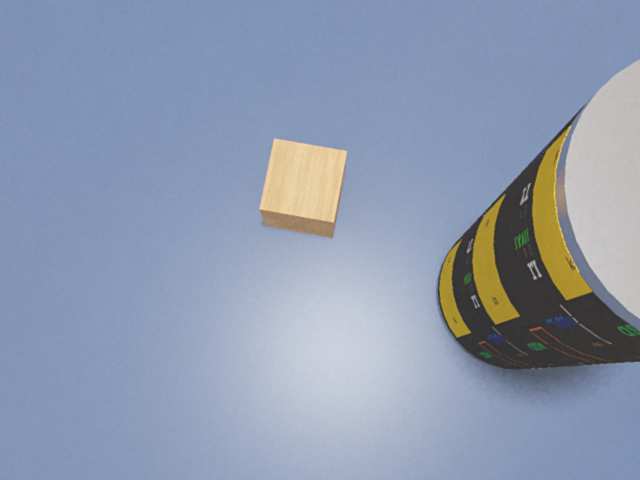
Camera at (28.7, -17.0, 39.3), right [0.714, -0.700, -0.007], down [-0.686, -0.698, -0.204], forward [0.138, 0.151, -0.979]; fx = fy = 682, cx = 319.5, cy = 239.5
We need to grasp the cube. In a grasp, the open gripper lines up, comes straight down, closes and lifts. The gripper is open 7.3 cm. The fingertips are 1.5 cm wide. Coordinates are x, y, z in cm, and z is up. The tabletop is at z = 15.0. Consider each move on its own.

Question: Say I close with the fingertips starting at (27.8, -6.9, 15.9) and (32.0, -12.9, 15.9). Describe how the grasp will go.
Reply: A finger hits the cube on the way in.

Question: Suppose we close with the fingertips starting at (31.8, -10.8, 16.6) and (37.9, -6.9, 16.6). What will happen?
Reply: A finger hits the cube on the way in.
